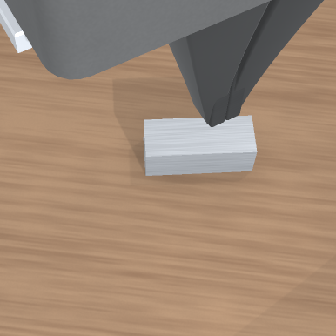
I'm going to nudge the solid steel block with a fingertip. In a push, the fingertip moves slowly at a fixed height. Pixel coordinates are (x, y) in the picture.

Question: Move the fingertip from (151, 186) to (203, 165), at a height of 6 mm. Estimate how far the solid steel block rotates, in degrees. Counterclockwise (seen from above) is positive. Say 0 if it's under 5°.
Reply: 0
